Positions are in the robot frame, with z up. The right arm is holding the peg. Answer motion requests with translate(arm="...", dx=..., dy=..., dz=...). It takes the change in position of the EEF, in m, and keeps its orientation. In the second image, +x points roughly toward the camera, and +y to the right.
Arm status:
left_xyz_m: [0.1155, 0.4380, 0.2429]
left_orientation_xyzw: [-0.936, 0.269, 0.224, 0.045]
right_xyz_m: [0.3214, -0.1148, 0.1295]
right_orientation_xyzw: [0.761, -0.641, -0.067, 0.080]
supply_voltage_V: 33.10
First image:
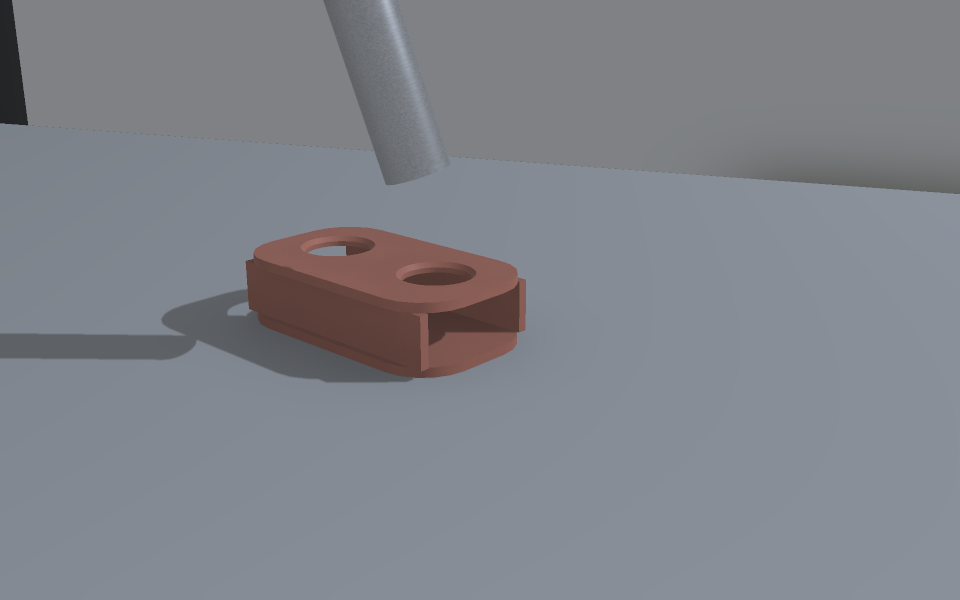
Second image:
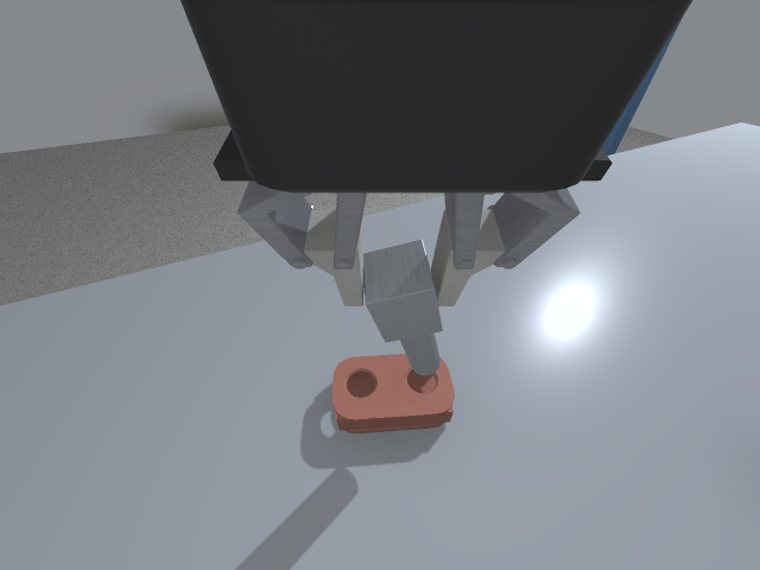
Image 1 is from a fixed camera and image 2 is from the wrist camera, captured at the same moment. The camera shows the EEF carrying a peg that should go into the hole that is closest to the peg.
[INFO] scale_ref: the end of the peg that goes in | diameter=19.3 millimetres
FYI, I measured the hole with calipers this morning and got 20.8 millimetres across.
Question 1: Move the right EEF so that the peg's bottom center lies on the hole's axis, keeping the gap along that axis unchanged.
translate(arm="right", dx=-0.0055, dy=0.0001, dz=0.0000)
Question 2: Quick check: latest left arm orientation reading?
[-0.936, 0.269, 0.224, 0.045]
